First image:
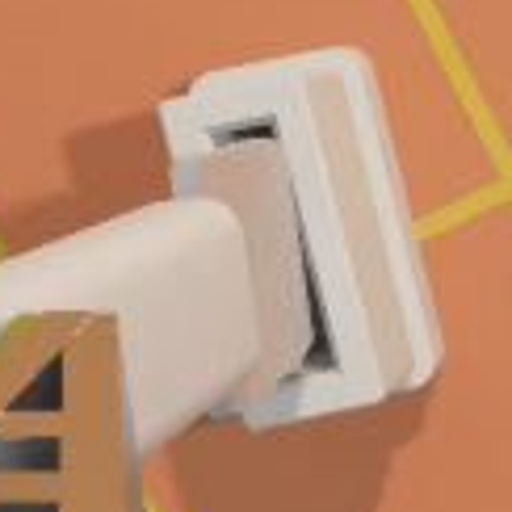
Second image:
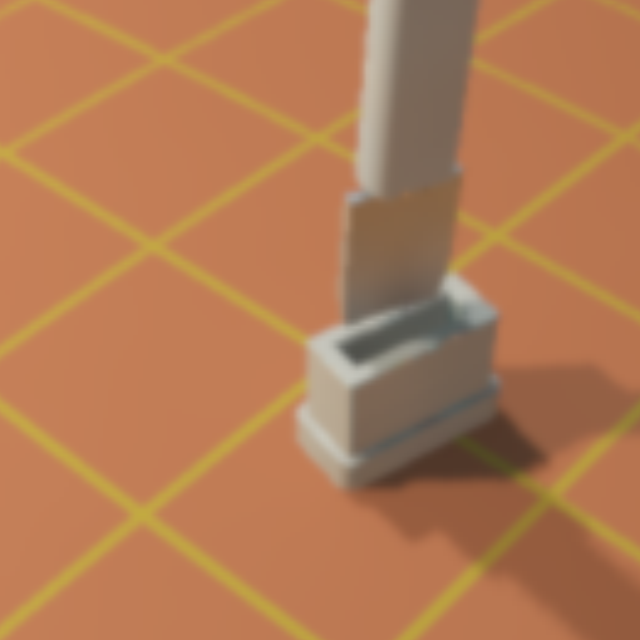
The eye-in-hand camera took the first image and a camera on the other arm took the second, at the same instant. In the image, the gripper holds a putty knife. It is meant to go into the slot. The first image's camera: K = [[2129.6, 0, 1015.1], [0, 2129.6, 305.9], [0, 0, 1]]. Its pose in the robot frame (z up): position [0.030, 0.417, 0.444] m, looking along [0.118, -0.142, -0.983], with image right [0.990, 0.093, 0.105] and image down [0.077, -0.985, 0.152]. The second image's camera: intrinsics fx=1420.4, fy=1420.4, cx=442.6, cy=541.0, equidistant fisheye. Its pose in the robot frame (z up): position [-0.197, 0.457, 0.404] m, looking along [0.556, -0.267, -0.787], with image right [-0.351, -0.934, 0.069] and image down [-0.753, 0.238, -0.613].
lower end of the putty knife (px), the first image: (293, 241)
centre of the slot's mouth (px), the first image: (271, 255)
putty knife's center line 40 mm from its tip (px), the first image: (166, 311)
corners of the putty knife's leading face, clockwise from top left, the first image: (272, 143), (284, 141), (313, 338), (301, 339)
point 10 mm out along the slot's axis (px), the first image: (247, 268)
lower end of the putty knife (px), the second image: (391, 310)
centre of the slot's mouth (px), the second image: (405, 326)
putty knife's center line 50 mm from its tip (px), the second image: (415, 88)
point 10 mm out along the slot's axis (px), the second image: (407, 286)
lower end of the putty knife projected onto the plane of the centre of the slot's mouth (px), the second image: (390, 319)
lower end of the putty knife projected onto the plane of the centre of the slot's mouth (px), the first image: (298, 238)
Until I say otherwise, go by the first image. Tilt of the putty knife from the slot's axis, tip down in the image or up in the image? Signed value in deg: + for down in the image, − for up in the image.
-1
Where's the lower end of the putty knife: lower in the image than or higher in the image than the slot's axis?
higher
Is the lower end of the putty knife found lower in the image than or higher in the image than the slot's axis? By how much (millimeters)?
higher, 1.7 mm
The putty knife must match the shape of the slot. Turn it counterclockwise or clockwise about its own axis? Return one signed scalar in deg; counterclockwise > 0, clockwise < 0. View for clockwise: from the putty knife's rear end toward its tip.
7
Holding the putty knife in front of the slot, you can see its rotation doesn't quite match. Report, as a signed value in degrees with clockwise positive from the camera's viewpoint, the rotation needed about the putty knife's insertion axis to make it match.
-7 degrees
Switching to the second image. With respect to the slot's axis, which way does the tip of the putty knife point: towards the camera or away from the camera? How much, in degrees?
away, 1°
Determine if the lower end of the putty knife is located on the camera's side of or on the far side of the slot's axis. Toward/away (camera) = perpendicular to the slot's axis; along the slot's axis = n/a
far side
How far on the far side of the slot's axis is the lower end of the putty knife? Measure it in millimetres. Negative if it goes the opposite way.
1.7
